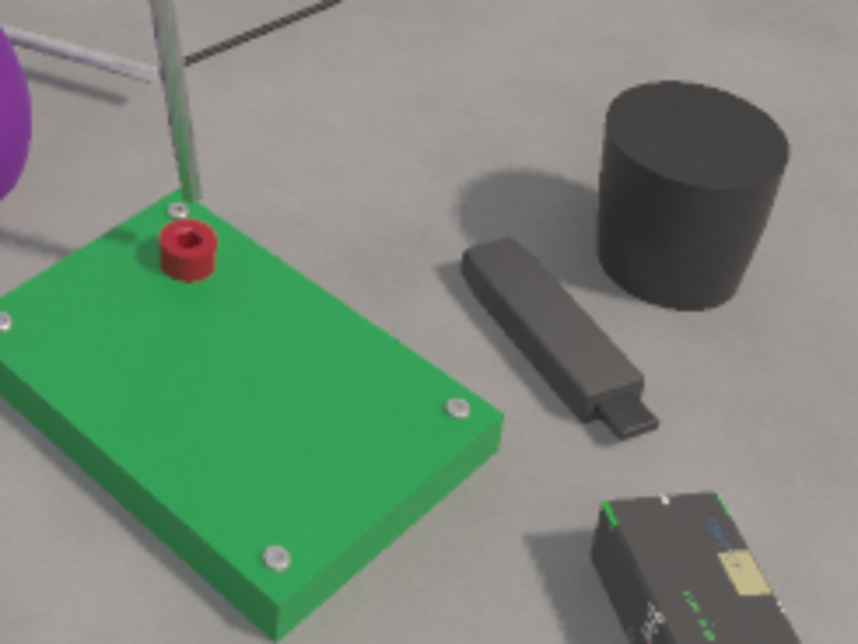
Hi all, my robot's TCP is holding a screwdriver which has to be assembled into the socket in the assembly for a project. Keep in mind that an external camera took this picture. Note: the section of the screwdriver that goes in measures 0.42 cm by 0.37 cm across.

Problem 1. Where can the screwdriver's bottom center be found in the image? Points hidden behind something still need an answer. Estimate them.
(192, 196)

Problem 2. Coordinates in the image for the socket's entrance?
(188, 238)

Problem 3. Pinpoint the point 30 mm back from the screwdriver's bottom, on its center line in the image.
(172, 67)

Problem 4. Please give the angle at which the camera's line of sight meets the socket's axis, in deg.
48°

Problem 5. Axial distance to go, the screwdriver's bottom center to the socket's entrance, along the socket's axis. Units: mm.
8.8 mm

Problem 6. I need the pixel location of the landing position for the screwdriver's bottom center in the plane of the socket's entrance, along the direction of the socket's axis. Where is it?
(190, 233)

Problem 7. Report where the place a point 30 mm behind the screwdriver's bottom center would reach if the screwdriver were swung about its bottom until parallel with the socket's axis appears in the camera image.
(196, 63)

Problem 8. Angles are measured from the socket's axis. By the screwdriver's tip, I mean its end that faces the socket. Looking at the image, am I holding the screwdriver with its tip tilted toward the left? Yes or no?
No

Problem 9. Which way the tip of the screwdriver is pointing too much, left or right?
It points too much to the right.

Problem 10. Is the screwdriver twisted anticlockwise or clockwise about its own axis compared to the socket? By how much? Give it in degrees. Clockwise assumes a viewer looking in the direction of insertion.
Can't tell exactly from this view: somewhere between 3° clockwise and 49° anticlockwise. I'd look again from closer, or from another side.
